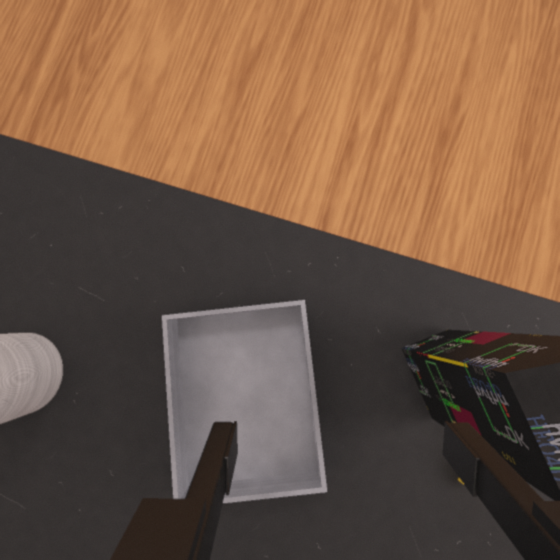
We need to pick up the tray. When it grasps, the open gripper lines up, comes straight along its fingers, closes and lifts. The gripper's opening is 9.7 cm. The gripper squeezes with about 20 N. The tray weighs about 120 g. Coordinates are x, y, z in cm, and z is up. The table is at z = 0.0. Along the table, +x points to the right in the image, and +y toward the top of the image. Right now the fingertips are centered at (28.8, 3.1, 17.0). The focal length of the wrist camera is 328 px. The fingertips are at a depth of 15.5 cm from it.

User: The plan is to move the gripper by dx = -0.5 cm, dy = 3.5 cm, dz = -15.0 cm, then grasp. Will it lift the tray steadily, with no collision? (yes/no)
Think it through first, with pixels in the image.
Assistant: Open fingertips: (256, 341) and (359, 341)
Their height above the table: 2.0 cm
Way in: clear.
The fingers overlap it by 1.6 cm from their tips.
Width at the pads: 0.5 cm
Once gripped, the pads press on it head-on.
Weight: about 120 g
Center of mass: (244, 394)
The pads can hold that.
Answer: yes
